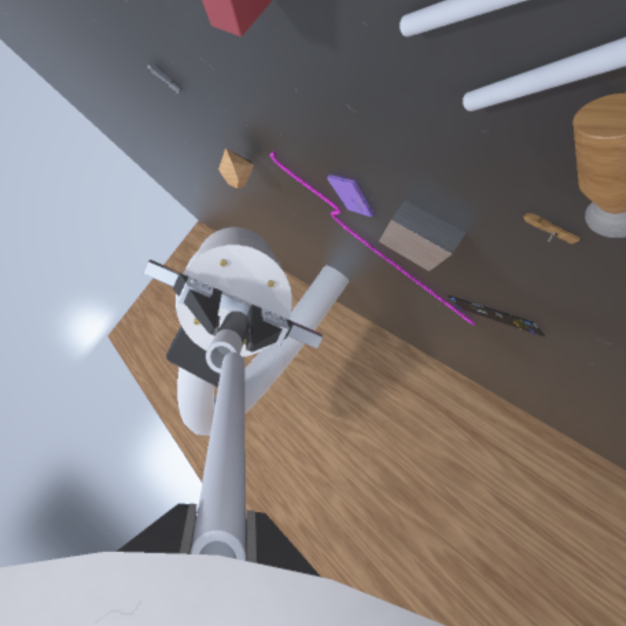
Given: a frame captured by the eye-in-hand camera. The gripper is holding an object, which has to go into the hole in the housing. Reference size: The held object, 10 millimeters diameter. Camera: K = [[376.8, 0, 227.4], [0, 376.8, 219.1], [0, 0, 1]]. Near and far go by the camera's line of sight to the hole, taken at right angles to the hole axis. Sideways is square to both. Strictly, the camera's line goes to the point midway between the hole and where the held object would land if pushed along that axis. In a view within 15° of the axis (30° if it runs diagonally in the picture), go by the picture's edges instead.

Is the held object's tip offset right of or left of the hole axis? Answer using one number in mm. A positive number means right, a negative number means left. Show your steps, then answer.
Tip at (233, 363), hole at (221, 357)
Gap along the axis ≈ 3.9 mm
Pushed straight in, it lands at (235, 359)
Its miss has a component of 13.2 px right
Scale that way ≈ 2.2 px/mm
Offset = 13.2 / 2.2 = 6.0 mm
So: +6.0

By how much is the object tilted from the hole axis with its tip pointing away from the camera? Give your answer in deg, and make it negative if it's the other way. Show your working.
If it were straight, the object would be seen about 26° from end-on
It's seen about 19° from end-on
Its rear end leans 26 - 19 = 7° closer to the camera, so its tip points farther from the camera
So: +7

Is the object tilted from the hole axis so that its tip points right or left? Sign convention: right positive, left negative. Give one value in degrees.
-5
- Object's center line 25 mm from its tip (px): (231, 386)
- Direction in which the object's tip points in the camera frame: [0.04, 0.04, 1.00]
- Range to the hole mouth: 18.4 cm
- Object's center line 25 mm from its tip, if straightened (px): (223, 392)
